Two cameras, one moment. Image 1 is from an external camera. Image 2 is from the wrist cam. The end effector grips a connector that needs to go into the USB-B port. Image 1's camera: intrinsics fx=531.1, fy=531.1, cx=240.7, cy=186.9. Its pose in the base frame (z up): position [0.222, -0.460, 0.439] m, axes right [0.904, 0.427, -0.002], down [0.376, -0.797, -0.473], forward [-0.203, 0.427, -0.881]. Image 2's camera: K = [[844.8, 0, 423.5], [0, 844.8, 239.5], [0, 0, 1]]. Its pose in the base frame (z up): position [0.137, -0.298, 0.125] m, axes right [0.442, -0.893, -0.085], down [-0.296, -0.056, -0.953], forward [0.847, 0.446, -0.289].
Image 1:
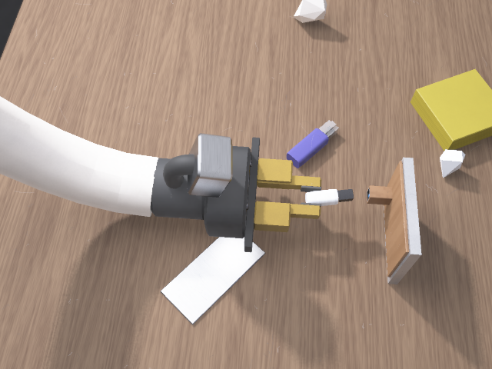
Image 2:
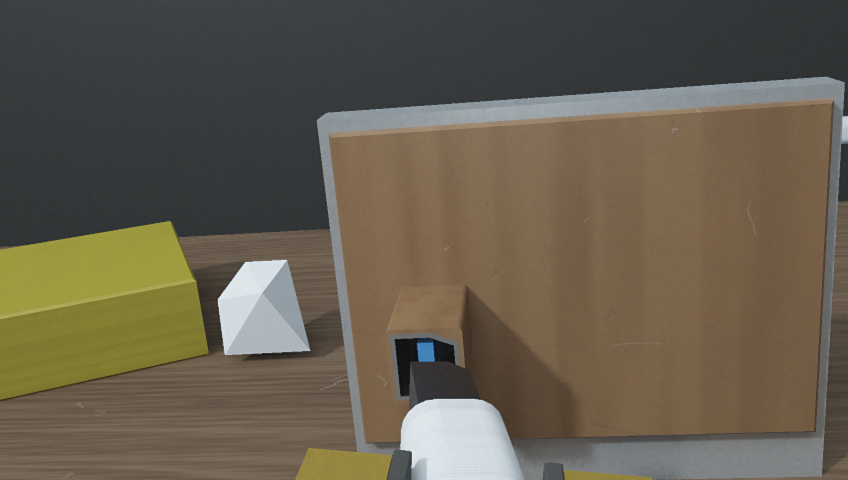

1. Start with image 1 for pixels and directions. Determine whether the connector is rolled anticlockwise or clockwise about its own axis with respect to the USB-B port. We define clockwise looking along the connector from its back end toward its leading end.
clockwise
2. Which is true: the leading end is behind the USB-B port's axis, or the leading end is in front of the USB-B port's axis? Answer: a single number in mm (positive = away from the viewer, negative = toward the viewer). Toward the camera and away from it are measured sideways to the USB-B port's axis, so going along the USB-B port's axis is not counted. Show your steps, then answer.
Image 1: leading end at (352, 195), USB-B port at (368, 194)
Image 2: leading end at (439, 390), USB-B port at (426, 366)
Let g be the gap along the axis, d the offset away from image 1's camera, and s the offset downward in image 1
s ≈ 1.3 mm
In image 1 it looks 11.9 mm out along the axis: 0.98 g + 0.2 d = 11.9
In image 2 it looks 2.5 mm out along the axis: 0.44 g + 0.87 d + 0.19 s = 2.5
Solving: g = 13.0 mm, d = -4.0 mm
Final answer: -4.0
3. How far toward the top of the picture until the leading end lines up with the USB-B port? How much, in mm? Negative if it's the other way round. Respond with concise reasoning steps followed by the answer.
Leading end at (352, 195), USB-B port at (368, 194)
Gap along the axis ≈ 12.9 mm
Pushed straight in, it lands at (369, 196)
Its miss has a component of 1.7 px toward the bottom of the picture
Scale that way ≈ 1.3 px/mm
Offset = 1.7 / 1.3 = 1.3 mm
Final answer: +1.3
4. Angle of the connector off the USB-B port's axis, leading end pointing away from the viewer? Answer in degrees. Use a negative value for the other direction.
+5
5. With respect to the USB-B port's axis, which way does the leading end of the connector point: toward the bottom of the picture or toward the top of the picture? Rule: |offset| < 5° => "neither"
up
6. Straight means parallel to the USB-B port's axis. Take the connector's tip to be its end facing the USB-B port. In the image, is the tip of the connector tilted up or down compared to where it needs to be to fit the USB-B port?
up
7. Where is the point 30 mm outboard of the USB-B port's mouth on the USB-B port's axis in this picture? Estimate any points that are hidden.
(329, 191)
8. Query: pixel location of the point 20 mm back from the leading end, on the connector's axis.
(326, 197)
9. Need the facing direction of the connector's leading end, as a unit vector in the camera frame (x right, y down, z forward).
[0.99, -0.10, 0.05]
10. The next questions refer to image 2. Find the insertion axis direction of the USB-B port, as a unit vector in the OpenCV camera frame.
[0.10, -0.30, 0.95]
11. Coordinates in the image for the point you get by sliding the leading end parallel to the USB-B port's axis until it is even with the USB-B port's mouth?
(446, 346)
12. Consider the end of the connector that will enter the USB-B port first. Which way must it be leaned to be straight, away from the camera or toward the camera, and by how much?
Toward the camera, 3°
